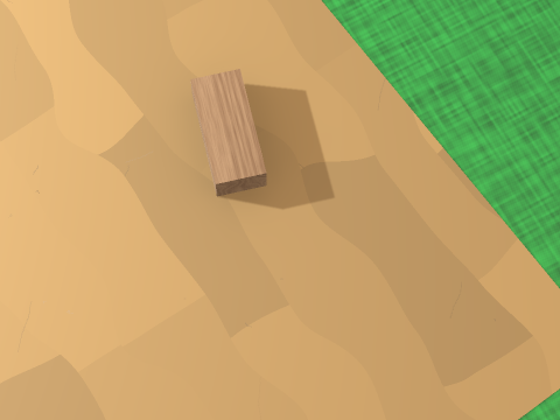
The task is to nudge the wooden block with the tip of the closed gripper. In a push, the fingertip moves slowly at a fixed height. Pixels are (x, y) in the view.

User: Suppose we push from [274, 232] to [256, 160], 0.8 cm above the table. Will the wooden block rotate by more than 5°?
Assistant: Yes
